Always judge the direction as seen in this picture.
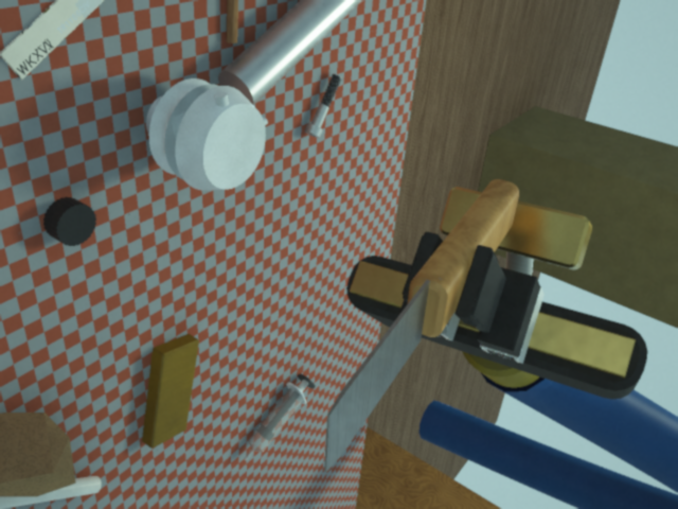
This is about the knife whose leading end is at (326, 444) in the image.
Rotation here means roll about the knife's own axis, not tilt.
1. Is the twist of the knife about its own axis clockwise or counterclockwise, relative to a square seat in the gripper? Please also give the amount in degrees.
4° clockwise
